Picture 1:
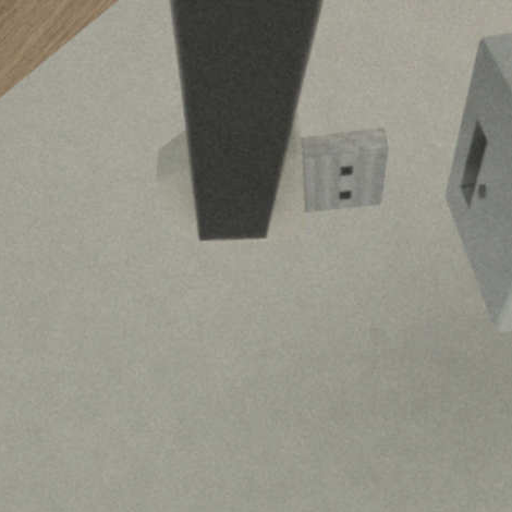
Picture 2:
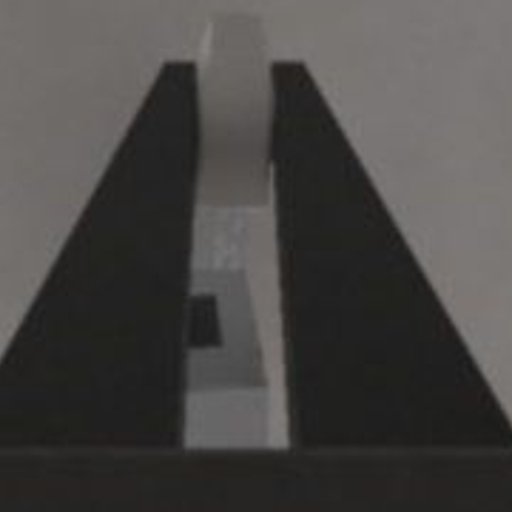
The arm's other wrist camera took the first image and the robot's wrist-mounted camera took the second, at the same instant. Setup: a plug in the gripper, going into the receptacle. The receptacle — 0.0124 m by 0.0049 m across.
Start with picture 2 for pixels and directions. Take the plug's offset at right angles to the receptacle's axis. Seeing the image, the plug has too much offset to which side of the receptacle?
The right

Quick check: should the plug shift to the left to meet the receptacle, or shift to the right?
It should shift to the left.

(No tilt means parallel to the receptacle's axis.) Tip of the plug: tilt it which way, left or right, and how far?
3° to the right

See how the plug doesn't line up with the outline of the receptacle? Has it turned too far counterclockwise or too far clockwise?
clockwise

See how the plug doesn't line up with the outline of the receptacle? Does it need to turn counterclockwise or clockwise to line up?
counterclockwise

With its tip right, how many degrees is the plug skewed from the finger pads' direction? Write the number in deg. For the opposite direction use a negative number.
-2

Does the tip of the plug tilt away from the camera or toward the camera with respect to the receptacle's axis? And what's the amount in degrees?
0 degrees

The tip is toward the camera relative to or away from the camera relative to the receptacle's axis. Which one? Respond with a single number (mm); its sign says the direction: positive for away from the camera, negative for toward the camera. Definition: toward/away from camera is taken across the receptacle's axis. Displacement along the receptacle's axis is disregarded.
1.7

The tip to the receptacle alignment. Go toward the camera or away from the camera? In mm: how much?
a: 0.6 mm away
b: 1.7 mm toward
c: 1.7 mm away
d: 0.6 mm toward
b
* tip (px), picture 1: (382, 167)
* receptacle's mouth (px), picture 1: (472, 166)
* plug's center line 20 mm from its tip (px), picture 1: (250, 182)
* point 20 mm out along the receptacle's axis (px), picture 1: (330, 187)
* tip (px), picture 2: (227, 247)
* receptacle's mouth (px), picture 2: (203, 320)
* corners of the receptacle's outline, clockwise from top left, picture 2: (184, 295), (216, 293), (223, 346), (189, 349)
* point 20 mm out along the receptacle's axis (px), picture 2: (199, 204)
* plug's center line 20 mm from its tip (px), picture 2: (233, 123)
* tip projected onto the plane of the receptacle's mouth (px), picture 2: (229, 312)
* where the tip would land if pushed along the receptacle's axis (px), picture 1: (463, 155)
